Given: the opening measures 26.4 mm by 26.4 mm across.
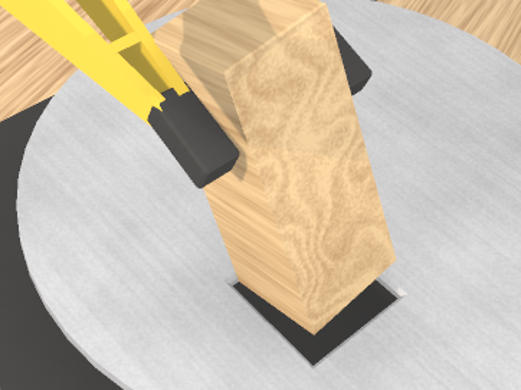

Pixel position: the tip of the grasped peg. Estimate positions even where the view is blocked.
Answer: [317, 272]
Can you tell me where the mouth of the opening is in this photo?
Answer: [315, 287]
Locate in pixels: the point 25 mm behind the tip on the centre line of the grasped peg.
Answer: [288, 185]
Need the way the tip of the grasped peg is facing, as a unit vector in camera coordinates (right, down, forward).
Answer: [0.26, 0.83, 0.49]
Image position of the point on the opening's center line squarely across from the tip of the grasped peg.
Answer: [317, 272]
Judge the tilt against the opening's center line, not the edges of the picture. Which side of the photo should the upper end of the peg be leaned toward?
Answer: The right.
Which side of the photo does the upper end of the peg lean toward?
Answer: The left.
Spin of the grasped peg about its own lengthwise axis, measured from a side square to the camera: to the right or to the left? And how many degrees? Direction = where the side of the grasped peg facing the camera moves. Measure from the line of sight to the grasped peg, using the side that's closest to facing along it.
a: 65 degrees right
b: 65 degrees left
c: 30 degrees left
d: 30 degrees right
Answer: d
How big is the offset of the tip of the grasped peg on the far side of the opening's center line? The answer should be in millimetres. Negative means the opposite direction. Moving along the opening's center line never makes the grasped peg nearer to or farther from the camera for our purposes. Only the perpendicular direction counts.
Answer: 0.0
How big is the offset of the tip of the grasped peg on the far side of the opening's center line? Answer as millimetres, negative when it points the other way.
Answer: 0.0
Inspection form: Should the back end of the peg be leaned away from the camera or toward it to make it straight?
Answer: The back end should be leaned 5° toward the camera.
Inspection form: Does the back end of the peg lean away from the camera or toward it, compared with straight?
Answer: The back end leans 5° away from the camera.
